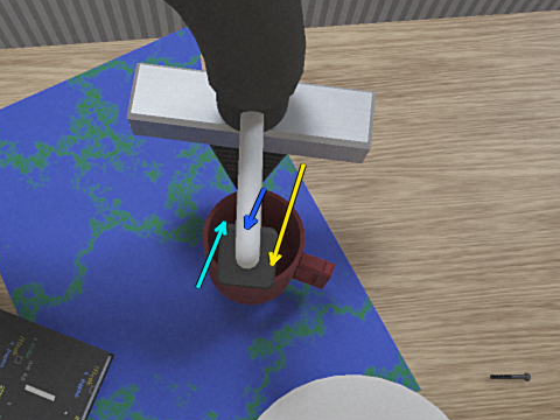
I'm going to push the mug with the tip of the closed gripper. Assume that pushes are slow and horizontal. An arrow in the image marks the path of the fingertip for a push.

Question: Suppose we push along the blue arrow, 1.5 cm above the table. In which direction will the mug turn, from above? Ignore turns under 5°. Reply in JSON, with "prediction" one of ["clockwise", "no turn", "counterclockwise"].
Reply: {"prediction": "counterclockwise"}
